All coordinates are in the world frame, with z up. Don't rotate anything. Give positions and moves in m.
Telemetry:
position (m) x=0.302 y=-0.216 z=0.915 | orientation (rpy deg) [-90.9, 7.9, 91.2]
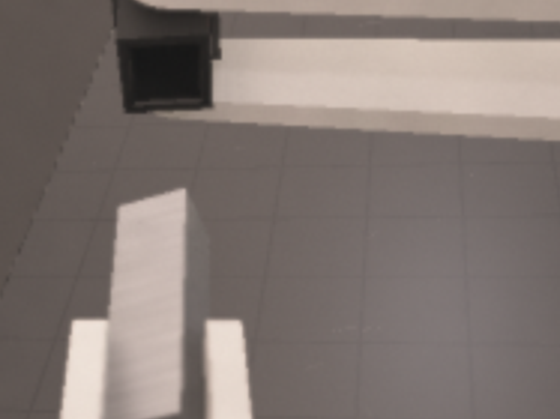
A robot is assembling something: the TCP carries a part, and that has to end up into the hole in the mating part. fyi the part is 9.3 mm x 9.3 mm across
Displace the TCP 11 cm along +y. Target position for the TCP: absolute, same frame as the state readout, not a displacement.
x=0.302 y=-0.106 z=0.915
